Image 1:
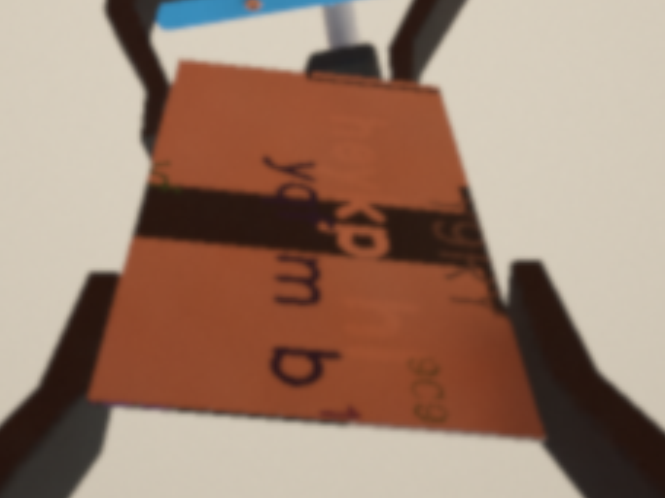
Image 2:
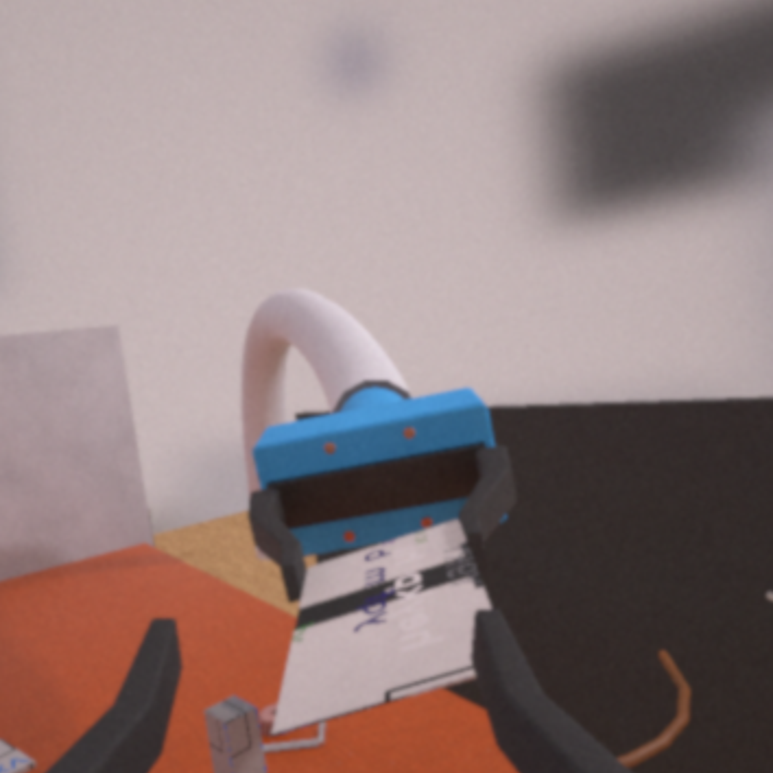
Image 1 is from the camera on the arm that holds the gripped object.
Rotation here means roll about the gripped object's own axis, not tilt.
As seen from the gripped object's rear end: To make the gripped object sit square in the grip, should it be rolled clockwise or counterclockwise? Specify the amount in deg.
Counterclockwise, 8.5°
